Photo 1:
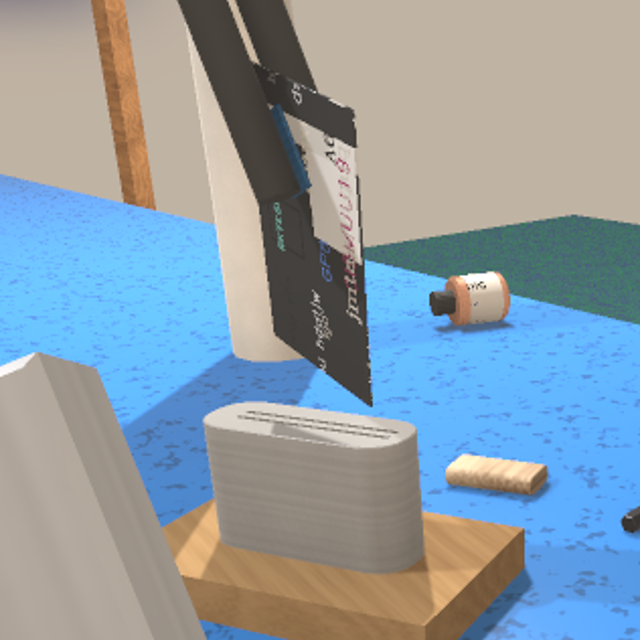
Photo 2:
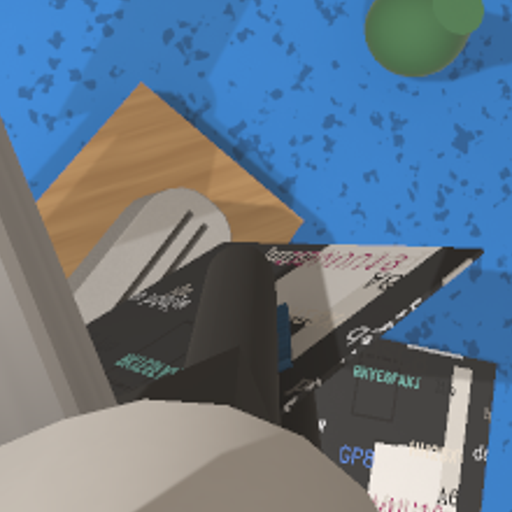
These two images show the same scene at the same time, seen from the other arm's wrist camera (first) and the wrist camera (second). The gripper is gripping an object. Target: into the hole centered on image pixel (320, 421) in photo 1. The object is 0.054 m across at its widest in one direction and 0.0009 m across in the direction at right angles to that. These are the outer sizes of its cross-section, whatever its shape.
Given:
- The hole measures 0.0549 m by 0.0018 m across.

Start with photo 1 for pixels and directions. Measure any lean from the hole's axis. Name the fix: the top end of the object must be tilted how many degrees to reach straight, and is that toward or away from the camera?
14 degrees away from the camera
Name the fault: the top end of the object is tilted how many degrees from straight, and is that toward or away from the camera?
14 degrees toward the camera
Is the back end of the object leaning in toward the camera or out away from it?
toward
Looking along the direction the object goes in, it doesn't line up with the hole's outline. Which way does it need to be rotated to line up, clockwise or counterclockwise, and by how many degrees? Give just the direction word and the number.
counterclockwise 25
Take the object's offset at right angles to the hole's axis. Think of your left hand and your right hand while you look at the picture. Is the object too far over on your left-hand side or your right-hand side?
It's too far over on the right-hand side.
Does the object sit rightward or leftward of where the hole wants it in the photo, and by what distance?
Rightward, 2 mm
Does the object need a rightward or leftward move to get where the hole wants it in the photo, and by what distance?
Leftward, 2 mm
